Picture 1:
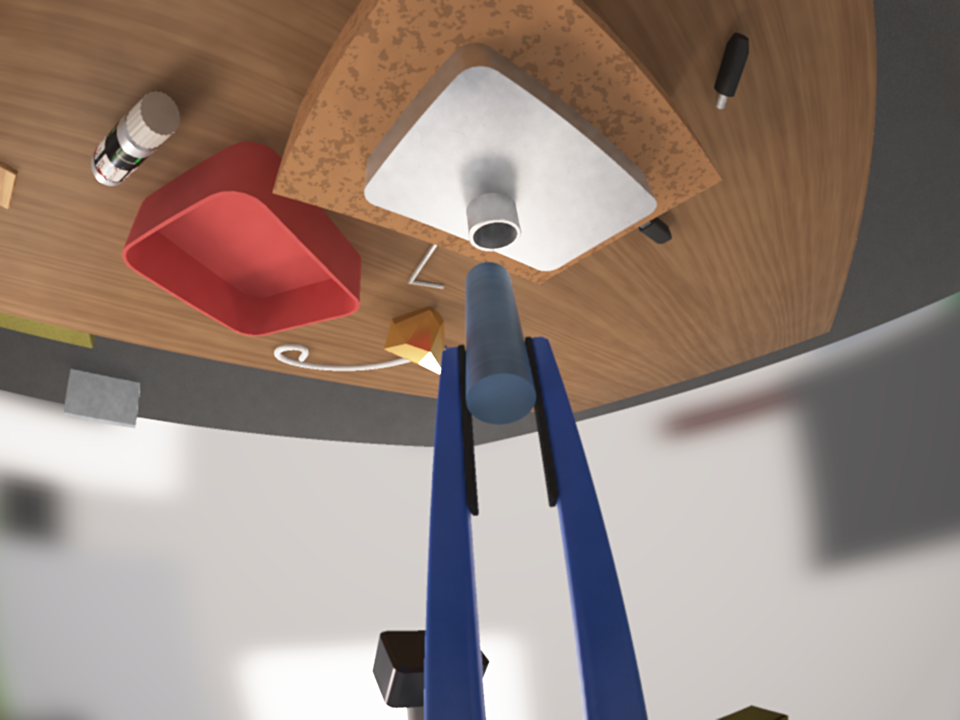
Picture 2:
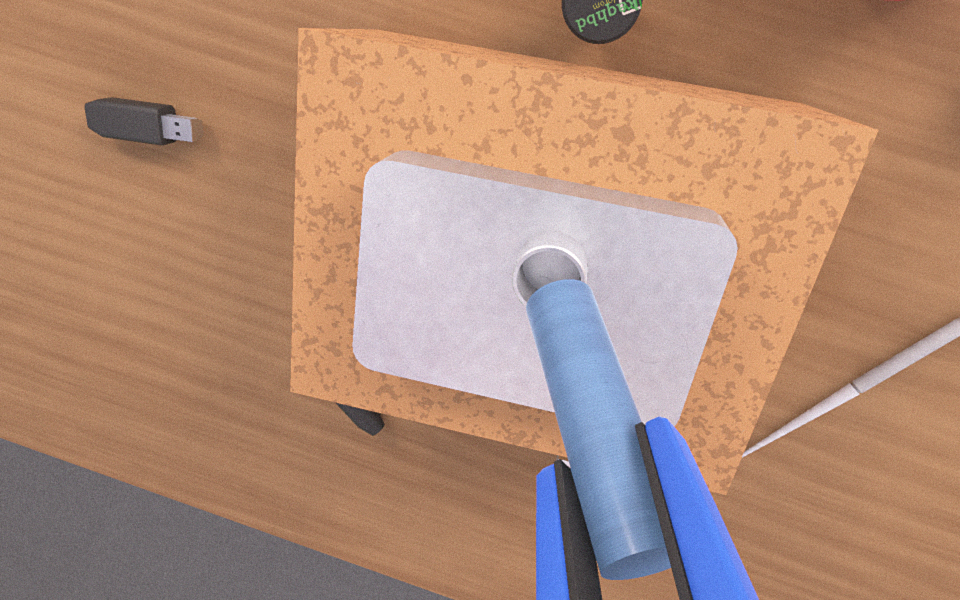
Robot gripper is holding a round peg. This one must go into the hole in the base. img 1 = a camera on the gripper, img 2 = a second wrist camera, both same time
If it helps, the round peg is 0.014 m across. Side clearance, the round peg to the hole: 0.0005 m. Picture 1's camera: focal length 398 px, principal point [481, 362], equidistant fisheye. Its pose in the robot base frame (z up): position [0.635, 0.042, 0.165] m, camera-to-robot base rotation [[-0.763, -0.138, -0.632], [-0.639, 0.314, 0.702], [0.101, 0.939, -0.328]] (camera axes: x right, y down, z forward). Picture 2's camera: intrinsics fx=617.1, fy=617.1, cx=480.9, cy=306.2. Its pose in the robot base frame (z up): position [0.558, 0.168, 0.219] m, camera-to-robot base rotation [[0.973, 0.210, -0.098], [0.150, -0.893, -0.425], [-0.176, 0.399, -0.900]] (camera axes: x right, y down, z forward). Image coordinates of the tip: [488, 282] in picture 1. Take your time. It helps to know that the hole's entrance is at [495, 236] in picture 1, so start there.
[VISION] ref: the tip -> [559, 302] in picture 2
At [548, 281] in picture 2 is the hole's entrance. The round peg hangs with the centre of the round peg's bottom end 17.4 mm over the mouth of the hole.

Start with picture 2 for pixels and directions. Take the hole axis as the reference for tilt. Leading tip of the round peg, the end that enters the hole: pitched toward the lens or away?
Toward the lens
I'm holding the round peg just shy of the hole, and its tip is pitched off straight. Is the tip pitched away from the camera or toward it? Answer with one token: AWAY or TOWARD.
TOWARD
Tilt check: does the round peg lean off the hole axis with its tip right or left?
Left
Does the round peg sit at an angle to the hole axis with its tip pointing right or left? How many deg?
Left, 22.0 deg
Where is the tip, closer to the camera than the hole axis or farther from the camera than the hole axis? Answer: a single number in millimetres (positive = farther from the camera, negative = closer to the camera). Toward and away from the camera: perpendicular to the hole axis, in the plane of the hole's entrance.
-3
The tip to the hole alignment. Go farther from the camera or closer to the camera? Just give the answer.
Farther
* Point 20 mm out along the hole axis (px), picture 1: [503, 288]
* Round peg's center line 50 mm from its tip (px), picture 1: [500, 393]
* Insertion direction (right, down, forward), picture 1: [-0.10, -0.94, 0.33]
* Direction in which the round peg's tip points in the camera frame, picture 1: [-0.04, -0.61, 0.79]
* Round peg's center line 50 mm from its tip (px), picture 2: [641, 550]
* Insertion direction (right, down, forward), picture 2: [0.18, -0.40, 0.90]
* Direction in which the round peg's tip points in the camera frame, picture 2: [-0.17, -0.76, 0.63]
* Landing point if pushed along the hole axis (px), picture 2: [564, 272]
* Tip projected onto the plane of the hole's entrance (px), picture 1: [482, 237]
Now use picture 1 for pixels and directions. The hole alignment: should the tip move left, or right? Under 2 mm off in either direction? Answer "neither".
Right
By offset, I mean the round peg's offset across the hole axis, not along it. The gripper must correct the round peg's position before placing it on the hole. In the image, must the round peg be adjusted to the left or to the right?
To the right
